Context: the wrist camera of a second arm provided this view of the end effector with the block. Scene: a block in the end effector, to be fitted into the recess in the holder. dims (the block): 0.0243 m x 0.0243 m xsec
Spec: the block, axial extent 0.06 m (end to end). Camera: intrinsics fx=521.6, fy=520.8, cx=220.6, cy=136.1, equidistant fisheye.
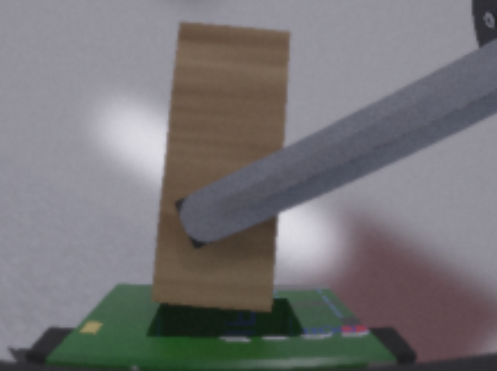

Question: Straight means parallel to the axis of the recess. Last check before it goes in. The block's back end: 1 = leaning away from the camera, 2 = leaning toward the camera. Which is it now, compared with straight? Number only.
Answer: 1
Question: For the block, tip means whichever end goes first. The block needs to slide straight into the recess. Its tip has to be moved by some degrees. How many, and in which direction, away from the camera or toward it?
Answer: 7 degrees, away from the camera.
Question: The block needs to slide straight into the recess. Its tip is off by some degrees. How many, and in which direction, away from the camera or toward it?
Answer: 7 degrees, toward the camera.
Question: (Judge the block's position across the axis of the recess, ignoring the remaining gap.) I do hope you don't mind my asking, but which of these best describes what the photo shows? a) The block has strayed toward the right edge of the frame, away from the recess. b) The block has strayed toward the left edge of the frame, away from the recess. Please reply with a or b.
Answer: b
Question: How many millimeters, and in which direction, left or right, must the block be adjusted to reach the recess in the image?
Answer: 3.2 mm, right
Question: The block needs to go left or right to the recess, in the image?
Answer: Right
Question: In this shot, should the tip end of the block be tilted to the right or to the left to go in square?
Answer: It should be tilted to the right.
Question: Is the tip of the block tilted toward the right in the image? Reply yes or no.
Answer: no
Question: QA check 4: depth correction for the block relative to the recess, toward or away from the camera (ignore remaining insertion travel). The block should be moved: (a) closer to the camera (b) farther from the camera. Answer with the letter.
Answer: a
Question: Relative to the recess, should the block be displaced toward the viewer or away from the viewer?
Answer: Toward the viewer
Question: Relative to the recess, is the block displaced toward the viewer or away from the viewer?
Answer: Away from the viewer
